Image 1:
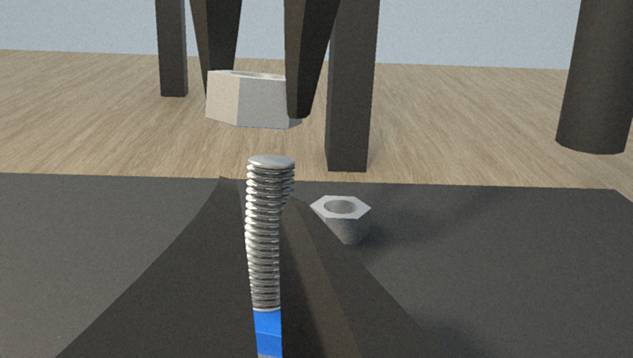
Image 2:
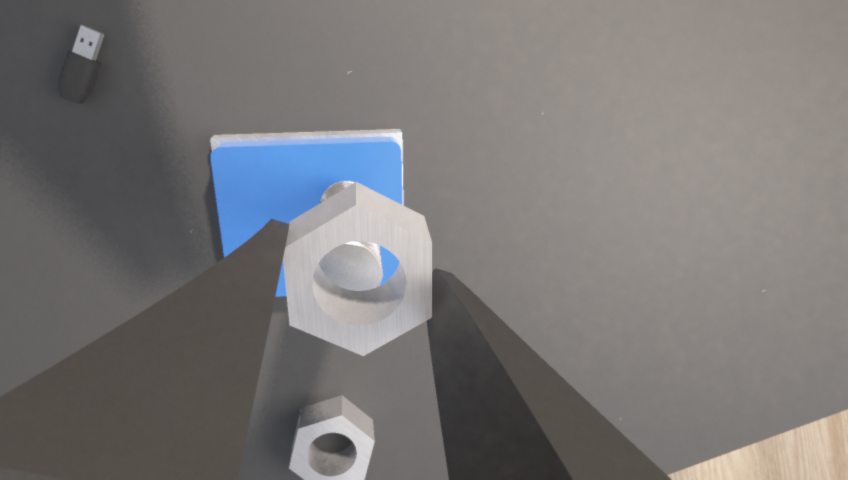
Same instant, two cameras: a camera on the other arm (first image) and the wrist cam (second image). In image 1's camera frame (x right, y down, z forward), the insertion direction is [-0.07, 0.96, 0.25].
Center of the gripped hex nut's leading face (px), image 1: [254, 120]
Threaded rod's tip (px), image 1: [271, 159]
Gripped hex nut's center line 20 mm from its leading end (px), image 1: [258, 76]
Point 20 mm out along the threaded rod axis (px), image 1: [273, 118]
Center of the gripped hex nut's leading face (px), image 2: [359, 253]
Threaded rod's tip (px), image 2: [347, 273]
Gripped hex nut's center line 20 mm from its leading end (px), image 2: [359, 283]
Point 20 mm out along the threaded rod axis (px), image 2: [348, 300]
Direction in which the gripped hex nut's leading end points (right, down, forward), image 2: [-0.10, -0.37, 0.92]
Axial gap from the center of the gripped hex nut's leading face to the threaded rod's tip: 20.6 mm
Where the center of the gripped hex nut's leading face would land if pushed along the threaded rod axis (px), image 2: [357, 229]
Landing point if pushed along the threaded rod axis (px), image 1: [252, 165]
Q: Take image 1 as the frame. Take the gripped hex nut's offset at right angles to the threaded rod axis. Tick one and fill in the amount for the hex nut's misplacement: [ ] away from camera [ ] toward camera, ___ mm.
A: Toward camera, 13.5 mm
